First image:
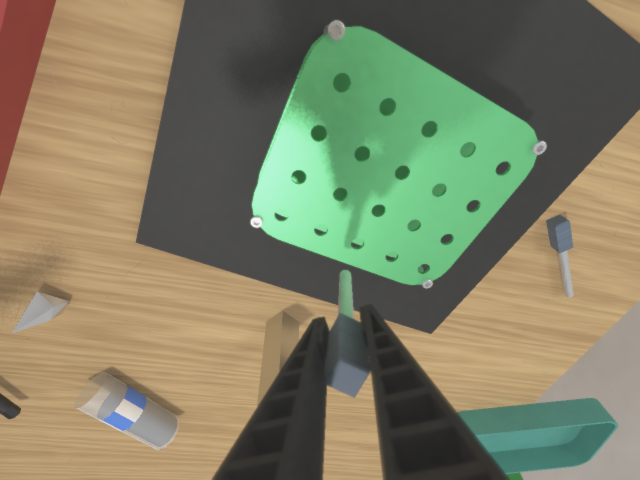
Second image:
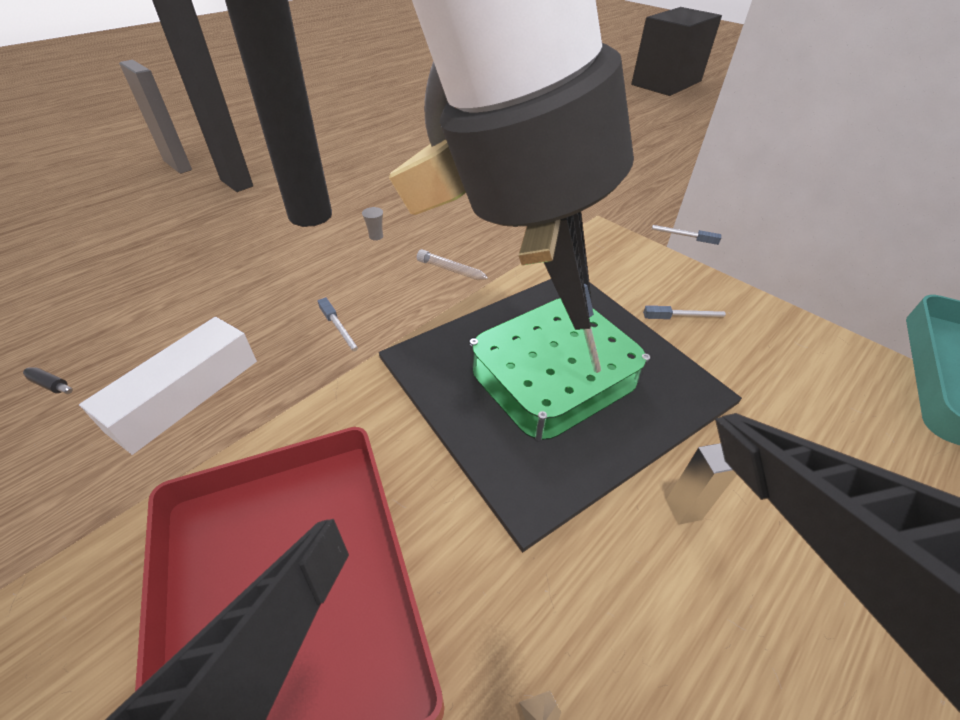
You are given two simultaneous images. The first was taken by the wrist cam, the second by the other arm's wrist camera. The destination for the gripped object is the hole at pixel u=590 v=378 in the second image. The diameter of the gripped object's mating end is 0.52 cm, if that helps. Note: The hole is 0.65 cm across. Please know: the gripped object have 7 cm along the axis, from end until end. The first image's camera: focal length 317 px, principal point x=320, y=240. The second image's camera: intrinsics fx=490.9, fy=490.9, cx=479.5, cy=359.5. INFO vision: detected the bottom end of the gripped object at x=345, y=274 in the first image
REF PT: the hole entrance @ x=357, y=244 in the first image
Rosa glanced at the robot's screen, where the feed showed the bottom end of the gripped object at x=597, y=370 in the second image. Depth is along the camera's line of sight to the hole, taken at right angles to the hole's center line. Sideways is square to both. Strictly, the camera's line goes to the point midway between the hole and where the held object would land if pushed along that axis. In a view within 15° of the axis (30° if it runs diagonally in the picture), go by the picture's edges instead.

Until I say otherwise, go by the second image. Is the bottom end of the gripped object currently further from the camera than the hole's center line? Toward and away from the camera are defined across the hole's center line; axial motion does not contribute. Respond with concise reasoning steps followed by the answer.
The second image: tip at x=597, y=370, hole at x=590, y=378
The first image: tip at x=345, y=274, hole at x=357, y=244
Let g be the gap along the axis, d the offset away from the second image's camera, and s the offset to the right in the second image
s ≈ 2.8 mm
In the second image it looks 5.9 mm out along the axis: 0.69 g + 0.73 d = 5.9
In the first image it looks -9.1 mm across the axis (right is positive): 0.99 d - 0.12 s = -9.1
Solving: g = 17.9 mm, d = -8.9 mm
So: No

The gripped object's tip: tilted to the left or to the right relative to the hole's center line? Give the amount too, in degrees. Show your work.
Tip at x=597, y=370
30 mm back along its center line: x=589, y=337
If it were straight, that would be at x=607, y=337
The difference has a component of 17.1 px to the left
At about 1.68 px/mm, that's 17.1 / 1.68 = 10.2 mm
Its back end leans asin(10.2 / 30) = 20° that way, so its tip points to the right
So: 20 deg right
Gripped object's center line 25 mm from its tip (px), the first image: x=345, y=298
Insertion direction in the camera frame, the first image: [-0.06, -0.54, 0.84]
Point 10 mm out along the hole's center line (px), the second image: x=593, y=368
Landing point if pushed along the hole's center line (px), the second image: x=592, y=388
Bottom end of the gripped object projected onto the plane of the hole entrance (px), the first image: x=340, y=251
